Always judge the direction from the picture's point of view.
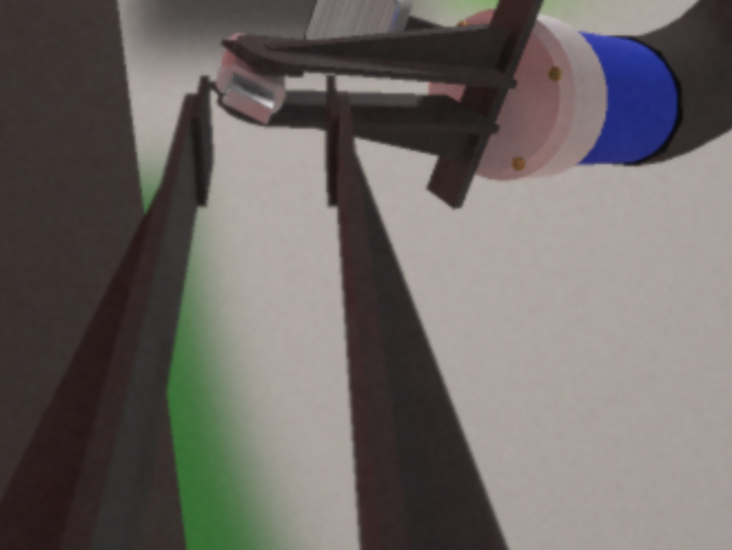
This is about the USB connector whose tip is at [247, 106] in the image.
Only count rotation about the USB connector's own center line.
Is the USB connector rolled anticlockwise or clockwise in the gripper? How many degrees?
Clockwise, 10 deg
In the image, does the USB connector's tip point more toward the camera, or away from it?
Toward
